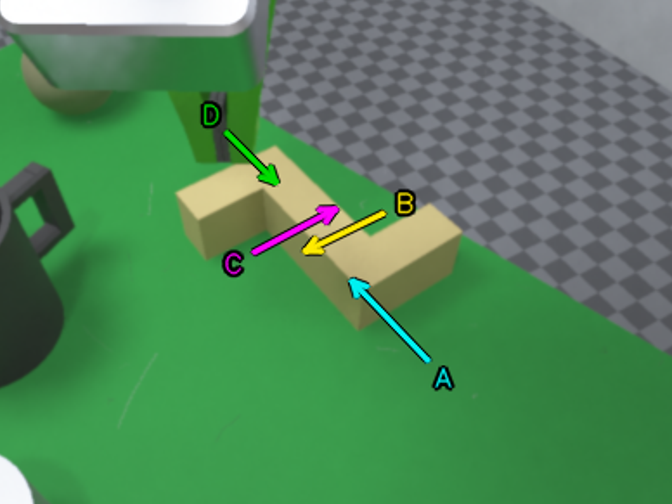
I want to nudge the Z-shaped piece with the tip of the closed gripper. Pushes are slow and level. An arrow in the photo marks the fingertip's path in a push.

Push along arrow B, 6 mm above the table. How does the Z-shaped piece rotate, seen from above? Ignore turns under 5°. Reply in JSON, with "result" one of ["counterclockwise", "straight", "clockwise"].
{"result": "straight"}
